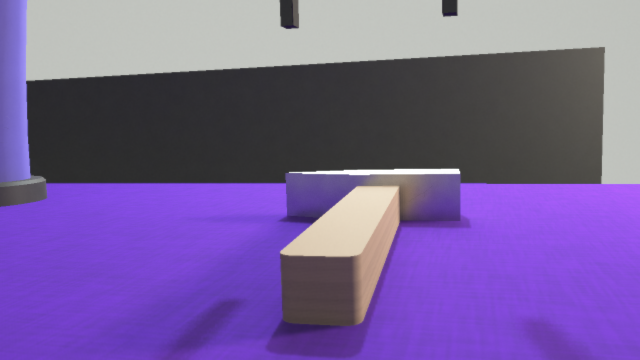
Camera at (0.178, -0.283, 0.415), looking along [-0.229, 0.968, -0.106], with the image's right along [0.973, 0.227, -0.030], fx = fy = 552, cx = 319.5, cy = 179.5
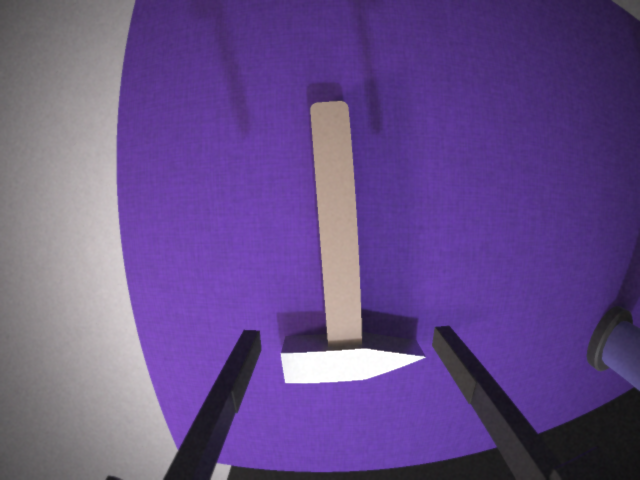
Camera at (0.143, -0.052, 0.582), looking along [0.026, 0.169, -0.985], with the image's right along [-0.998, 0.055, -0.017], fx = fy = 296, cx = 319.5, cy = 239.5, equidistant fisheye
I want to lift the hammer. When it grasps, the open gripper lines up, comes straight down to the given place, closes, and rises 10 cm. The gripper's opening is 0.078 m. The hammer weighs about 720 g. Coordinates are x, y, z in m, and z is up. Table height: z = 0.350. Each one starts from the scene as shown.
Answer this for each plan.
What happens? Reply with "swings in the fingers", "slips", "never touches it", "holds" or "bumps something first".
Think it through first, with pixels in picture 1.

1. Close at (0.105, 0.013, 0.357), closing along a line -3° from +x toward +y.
Open fingertips: (252, 224) and (386, 227)
Their height above the table: 0.007 m
Way in: a finger hits the hammer at (384, 200).
Answer: bumps something first

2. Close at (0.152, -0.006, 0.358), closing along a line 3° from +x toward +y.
Open fingertips: (322, 231) and (477, 232)
Their height above the table: 0.008 m
Way in: clear.
The fingers overlap it by 0.014 m from their tips.
Width at the pads: 0.028 m
Once gripped, the pads press on it about 10° from head-on.
Weight: about 720 g
Center of mass: (385, 196), 0.082 m horizontally from the middle of where it's gripped
That's more twist than the pads can resist.
Answer: swings in the fingers
